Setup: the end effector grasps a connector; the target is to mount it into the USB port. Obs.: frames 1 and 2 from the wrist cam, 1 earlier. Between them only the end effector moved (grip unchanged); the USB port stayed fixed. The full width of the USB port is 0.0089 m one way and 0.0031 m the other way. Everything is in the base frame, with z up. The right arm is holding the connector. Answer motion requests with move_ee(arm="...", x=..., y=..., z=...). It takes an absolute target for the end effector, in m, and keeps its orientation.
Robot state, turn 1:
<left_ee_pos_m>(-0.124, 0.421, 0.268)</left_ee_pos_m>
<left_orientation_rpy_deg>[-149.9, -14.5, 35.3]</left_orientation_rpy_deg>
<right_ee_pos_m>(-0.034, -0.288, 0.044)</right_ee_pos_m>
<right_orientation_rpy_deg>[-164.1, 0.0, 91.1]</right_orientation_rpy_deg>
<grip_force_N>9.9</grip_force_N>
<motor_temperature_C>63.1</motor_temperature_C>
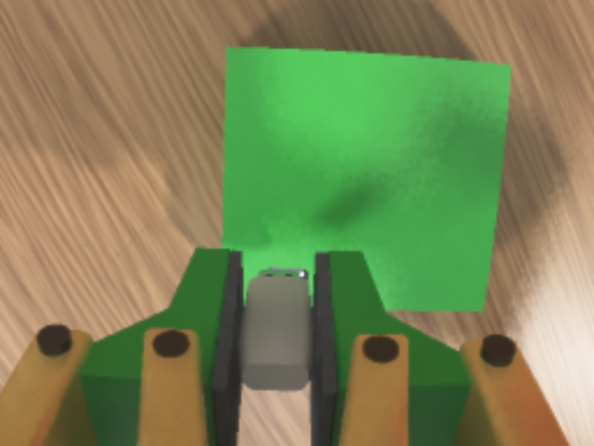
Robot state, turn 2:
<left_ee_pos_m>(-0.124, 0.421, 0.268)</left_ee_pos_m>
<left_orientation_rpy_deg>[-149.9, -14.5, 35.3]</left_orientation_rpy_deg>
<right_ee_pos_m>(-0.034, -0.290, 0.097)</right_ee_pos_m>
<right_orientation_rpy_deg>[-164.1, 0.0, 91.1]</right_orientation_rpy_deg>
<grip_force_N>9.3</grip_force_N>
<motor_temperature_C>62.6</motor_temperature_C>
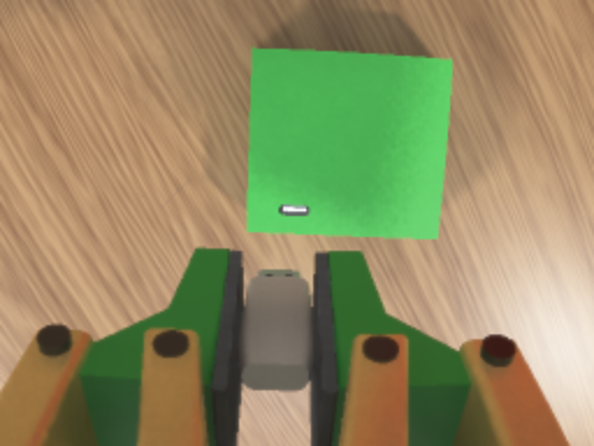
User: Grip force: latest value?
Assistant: 9.3 N
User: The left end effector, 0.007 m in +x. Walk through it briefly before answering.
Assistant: Now at (-0.124, 0.421, 0.268)
Move by (0.007, 0.000, 0.000)
x: -0.124 + 0.007 = -0.117
y: 0.421 + 0.000 = 0.421
z: 0.268 + 0.000 = 0.268
Answer: move_ee(arm="left", x=-0.117, y=0.421, z=0.268)
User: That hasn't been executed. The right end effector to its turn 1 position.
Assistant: move_ee(arm="right", x=-0.034, y=-0.288, z=0.044)
